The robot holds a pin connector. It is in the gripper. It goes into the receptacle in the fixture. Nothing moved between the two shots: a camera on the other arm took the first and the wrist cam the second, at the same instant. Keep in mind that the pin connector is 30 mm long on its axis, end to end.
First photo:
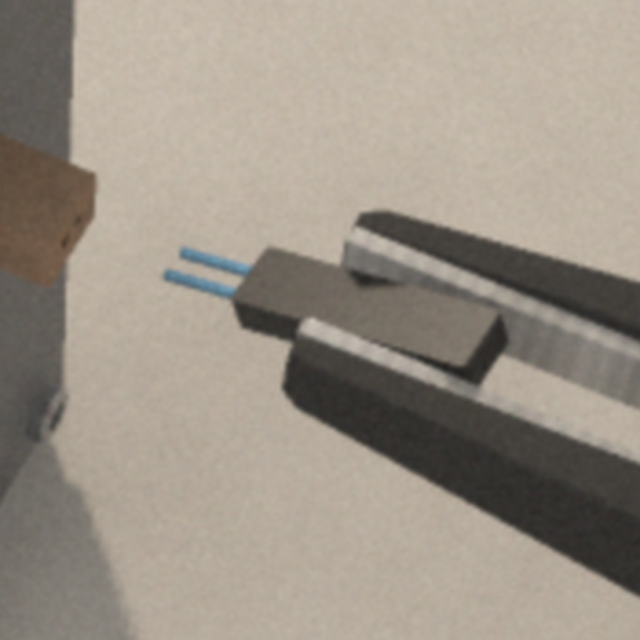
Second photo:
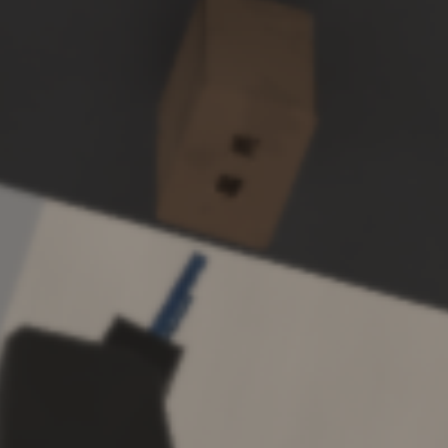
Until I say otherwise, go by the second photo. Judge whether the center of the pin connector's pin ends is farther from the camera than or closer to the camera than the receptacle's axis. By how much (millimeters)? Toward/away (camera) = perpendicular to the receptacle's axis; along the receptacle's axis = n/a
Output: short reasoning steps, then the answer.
The second photo: tip at (192, 279), receptacle at (235, 167)
The first photo: tip at (173, 263), receptacle at (72, 231)
Let g be the gap along the axis, d the offset away from the second photo's camera, and s the offset to the right in the second photo
s ≈ -2.2 mm
In the second photo it looks 5.3 mm out along the axis: 0.57 g + 0.82 d + 0.01 s = 5.3
In the first photo it looks 8.6 mm out along the axis: 0.97 g - 0.07 d + 0.24 s = 8.6
Solving: g = 9.4 mm, d = 0.0 mm
=> 0.0 mm
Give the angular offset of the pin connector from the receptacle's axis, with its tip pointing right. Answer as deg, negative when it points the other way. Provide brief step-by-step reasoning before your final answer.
Tip at (192, 279)
10 mm back along its center line: (118, 405)
If it were straight, that would be at (191, 415)
The difference has a component of 73.6 px left
At about 21.67 px/mm, that's 73.6 / 21.67 = 3.4 mm
Its back end leans asin(3.4 / 10) = 20° that way, so its tip points right
=> 20
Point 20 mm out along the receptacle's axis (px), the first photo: (291, 322)
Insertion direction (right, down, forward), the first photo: [-0.91, -0.38, 0.19]
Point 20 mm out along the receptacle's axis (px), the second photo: (239, 426)
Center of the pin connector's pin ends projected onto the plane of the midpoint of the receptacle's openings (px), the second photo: (193, 165)
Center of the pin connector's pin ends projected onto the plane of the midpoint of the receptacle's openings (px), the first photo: (70, 220)
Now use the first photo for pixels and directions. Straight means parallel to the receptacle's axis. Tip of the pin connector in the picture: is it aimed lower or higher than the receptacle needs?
lower
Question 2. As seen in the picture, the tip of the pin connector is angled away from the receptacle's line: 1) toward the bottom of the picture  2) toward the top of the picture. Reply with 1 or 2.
1
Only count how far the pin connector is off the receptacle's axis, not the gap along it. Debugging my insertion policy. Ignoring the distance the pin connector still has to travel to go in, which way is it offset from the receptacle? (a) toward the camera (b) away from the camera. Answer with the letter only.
a
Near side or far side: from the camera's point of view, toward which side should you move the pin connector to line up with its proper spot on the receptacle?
Far side
